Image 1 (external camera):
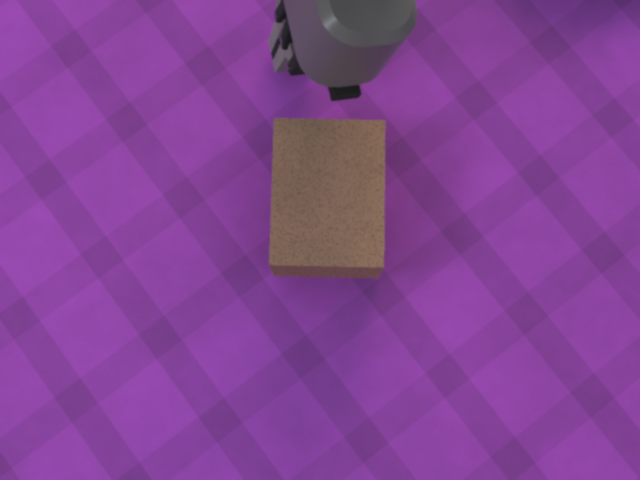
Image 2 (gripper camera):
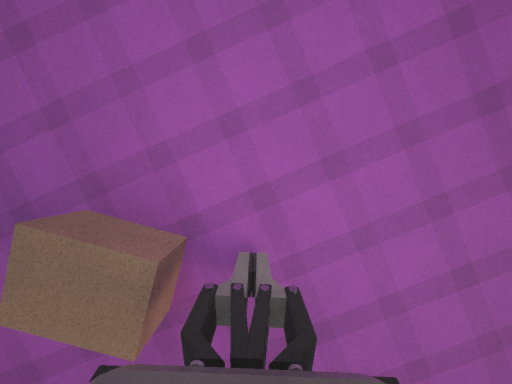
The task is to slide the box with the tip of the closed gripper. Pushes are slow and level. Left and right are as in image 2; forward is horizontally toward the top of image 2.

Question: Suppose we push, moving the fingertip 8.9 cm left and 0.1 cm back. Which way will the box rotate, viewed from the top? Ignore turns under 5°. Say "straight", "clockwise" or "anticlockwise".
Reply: straight

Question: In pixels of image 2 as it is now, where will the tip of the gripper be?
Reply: (130, 264)

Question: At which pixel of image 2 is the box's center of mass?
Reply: (106, 274)

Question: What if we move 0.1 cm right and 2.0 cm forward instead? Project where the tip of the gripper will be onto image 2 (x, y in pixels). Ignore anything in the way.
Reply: (253, 238)

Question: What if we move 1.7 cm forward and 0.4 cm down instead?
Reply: (253, 240)

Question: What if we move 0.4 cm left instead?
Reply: (246, 264)

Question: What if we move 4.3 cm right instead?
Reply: (312, 265)
